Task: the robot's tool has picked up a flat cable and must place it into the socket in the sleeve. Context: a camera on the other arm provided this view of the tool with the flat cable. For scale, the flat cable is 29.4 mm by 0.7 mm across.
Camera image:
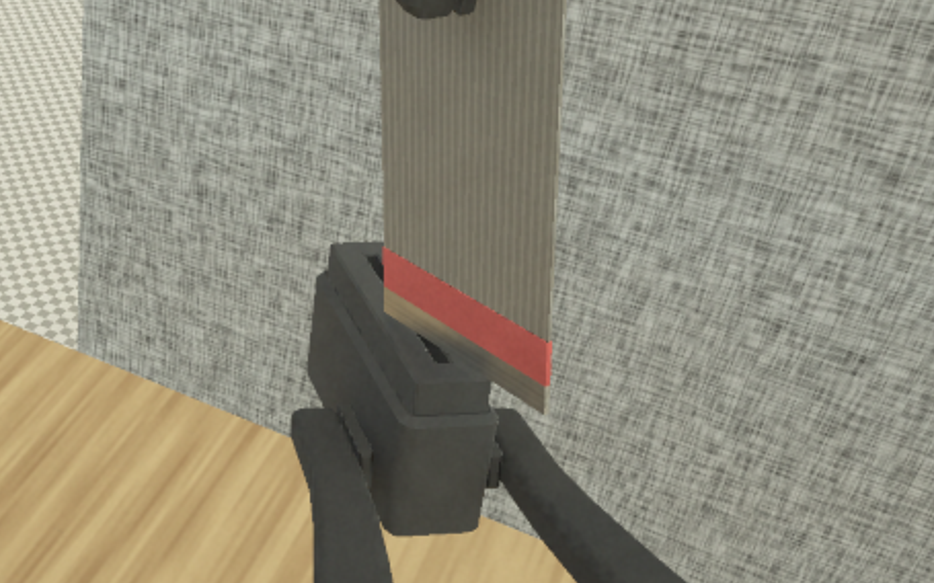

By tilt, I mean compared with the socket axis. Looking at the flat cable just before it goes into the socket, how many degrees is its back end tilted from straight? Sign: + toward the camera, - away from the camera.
+3°

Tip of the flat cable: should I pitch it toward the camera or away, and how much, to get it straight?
Toward, 3°

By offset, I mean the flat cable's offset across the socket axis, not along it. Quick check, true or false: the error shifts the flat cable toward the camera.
True

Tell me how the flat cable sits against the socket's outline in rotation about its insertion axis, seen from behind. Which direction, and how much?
Counterclockwise, 20 degrees

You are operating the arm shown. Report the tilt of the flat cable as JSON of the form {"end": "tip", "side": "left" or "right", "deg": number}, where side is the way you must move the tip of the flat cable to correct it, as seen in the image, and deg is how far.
{"end": "tip", "side": "left", "deg": 7}

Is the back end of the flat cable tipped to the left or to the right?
left

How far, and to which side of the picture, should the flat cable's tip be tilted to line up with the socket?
7° to the left

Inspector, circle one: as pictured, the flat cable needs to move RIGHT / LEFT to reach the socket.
Left

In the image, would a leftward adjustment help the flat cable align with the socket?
Yes

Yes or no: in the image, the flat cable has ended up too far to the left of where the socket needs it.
No
